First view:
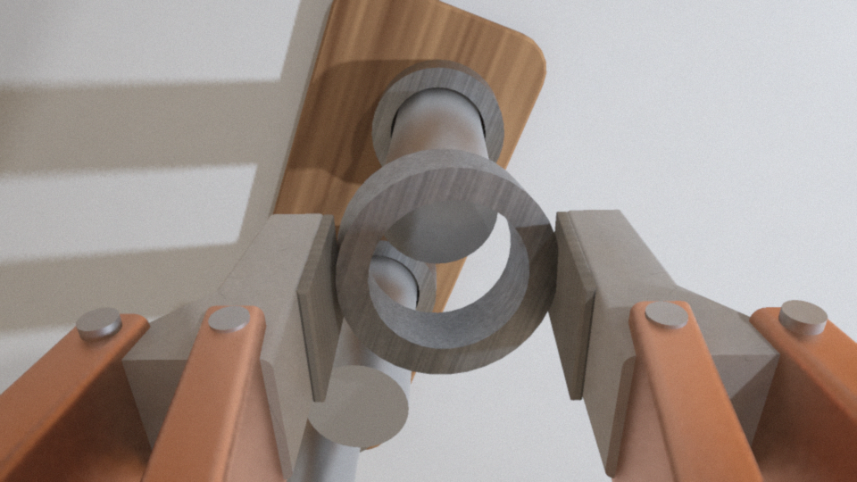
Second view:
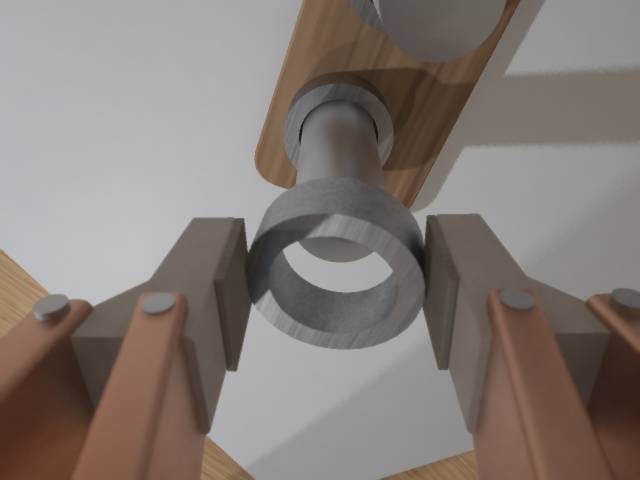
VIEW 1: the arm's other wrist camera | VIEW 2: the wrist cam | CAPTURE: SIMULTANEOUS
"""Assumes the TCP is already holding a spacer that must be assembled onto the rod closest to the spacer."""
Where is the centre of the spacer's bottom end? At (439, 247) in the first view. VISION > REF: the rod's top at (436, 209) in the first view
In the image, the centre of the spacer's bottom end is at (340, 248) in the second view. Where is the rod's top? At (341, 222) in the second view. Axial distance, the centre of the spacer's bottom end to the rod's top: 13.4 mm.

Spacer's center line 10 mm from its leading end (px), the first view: (447, 271)
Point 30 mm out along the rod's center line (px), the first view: (435, 287)
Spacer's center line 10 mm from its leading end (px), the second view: (333, 279)
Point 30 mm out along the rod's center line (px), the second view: (343, 306)
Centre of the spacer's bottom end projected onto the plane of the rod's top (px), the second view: (339, 216)
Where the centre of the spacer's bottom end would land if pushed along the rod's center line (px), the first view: (439, 217)

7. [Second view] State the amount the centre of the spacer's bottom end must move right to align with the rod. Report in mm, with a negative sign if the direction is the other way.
0.4

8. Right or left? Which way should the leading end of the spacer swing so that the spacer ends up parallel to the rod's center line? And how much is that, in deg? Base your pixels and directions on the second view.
8° left

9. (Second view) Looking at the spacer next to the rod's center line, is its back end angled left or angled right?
Left

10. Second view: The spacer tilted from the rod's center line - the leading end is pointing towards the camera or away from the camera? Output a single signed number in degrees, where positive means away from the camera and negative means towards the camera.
-4

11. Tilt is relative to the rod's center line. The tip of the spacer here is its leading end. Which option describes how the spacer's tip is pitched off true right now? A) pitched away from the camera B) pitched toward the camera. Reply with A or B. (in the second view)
B

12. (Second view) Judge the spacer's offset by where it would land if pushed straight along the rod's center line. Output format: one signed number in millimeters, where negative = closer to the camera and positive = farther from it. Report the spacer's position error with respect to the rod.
-1.7

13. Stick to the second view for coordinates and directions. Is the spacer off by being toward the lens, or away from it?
Toward the lens, 1.7 mm.
